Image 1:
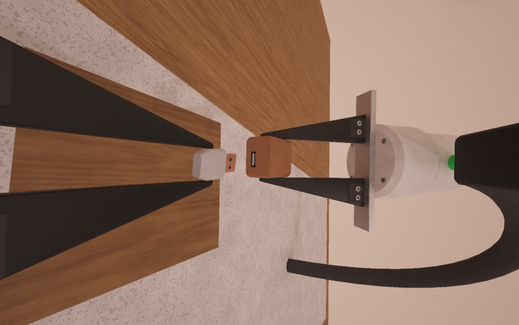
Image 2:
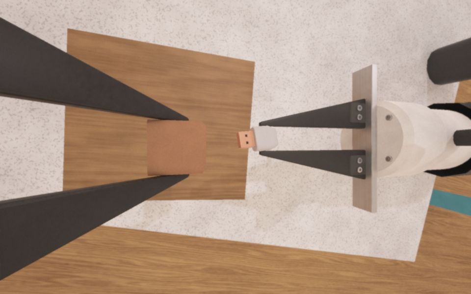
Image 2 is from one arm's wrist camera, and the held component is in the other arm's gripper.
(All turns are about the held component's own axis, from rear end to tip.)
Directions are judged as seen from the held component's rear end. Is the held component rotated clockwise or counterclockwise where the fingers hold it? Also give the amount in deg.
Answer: clockwise, 11°
